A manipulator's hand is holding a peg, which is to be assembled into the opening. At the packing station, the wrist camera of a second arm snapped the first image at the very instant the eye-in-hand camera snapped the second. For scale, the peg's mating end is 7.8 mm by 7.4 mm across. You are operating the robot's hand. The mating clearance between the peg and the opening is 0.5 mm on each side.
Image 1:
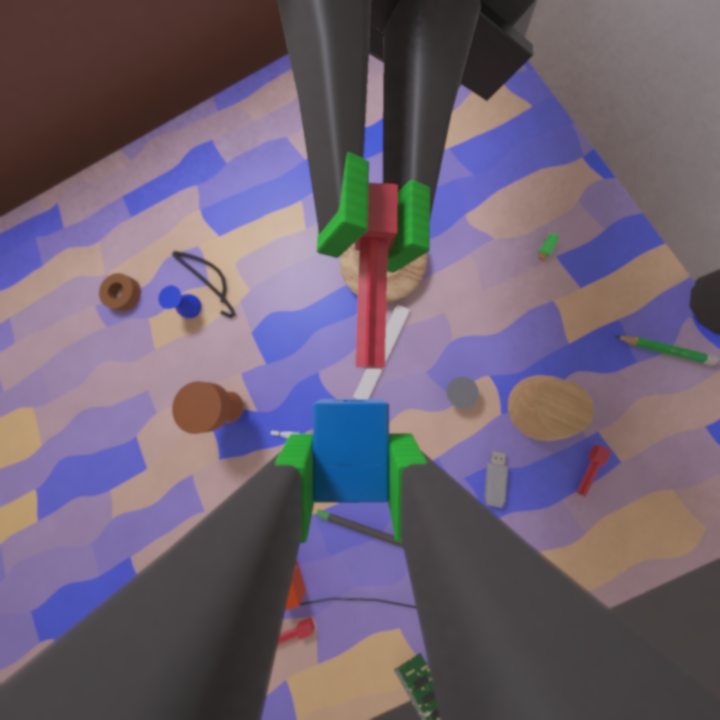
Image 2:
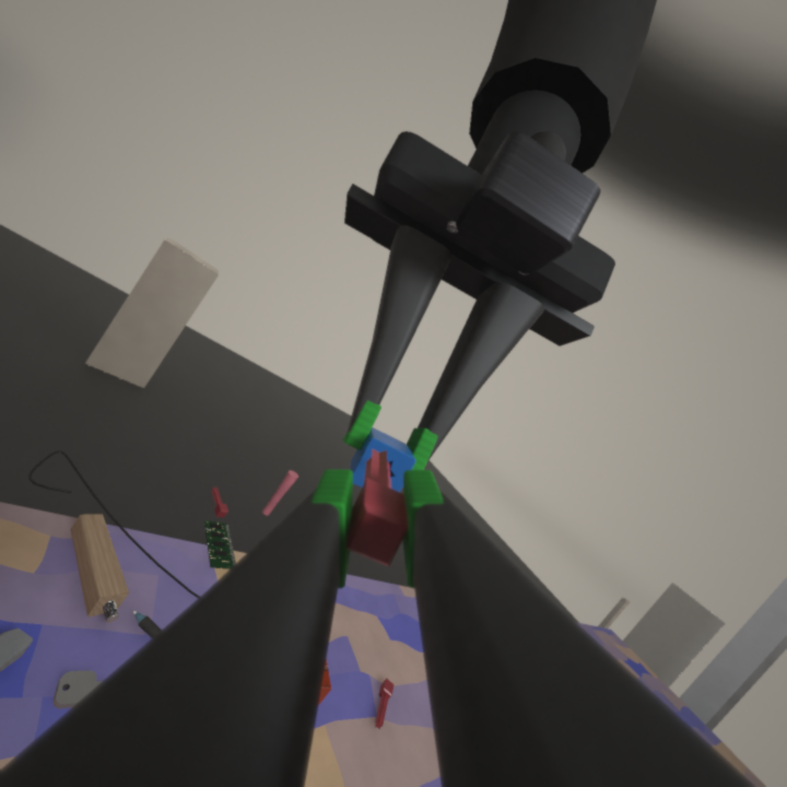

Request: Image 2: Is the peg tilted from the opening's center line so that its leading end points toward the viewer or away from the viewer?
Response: toward
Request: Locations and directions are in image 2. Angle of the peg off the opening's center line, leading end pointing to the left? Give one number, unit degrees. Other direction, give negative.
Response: -4
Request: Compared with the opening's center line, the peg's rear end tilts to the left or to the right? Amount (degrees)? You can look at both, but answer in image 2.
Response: left, 4 deg
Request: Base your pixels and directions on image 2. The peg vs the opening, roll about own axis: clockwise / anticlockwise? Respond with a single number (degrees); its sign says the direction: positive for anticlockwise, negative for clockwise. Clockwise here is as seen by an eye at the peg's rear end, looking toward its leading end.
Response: +3
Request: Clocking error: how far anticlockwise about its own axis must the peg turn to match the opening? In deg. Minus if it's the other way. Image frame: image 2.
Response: -3
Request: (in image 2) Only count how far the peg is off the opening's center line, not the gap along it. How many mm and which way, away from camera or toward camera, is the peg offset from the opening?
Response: 7 mm toward the camera.
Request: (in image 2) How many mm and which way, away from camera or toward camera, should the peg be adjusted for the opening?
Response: 7 mm away from the camera.
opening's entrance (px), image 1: (351, 400)
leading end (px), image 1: (371, 367)
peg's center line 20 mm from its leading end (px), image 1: (373, 294)
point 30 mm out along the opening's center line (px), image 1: (351, 292)
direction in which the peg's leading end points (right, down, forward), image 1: [-0.03, 0.99, -0.14]
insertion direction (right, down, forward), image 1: [0.00, 1.00, -0.07]
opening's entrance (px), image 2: (383, 470)
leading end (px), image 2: (378, 458)
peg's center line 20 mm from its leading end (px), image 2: (377, 481)
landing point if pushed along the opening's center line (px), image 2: (376, 452)
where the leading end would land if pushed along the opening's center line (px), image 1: (371, 401)
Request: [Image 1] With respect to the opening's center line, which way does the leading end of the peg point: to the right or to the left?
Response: left
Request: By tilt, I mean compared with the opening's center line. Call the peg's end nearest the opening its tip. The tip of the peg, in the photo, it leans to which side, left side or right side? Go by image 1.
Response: left
